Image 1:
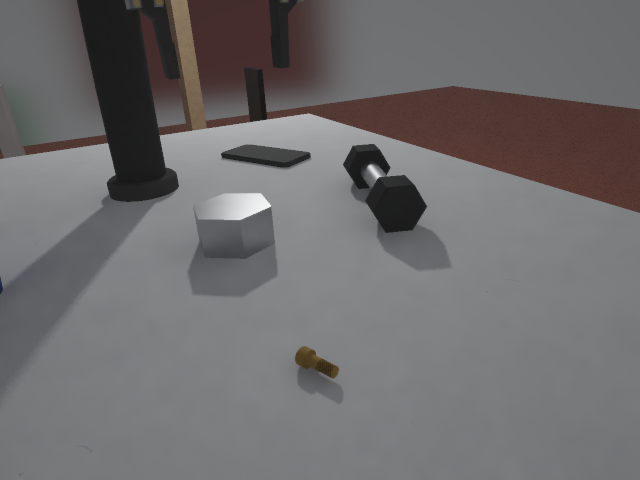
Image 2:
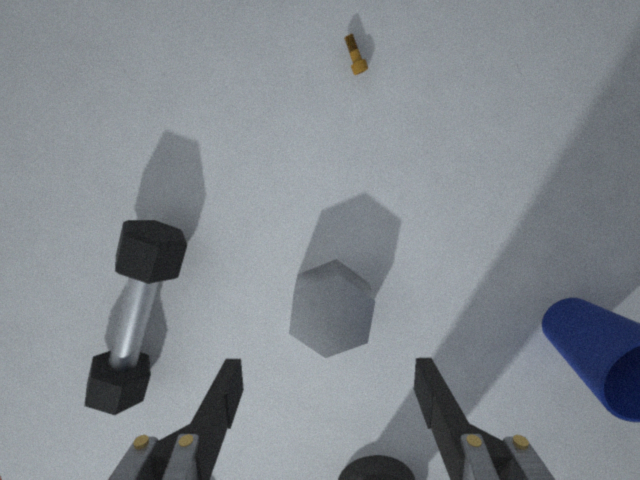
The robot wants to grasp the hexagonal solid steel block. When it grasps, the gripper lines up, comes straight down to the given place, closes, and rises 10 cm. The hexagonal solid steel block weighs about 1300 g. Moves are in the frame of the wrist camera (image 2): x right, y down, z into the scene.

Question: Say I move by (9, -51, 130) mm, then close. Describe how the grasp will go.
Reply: The fingers miss it, and close on air.

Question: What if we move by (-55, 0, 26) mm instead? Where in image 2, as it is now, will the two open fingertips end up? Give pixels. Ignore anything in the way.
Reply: (152, 356) and (300, 355)

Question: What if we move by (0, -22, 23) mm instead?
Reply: (252, 317) and (403, 316)

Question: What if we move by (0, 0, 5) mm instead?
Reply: (244, 370) and (411, 369)

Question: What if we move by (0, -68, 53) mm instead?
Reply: (261, 233) and (391, 232)

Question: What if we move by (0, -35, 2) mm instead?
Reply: (243, 299) and (413, 298)

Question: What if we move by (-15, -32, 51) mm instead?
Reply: (236, 292) and (367, 291)

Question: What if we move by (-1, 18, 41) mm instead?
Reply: (256, 377) and (393, 376)

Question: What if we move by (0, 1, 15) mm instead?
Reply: (248, 365) and (406, 365)
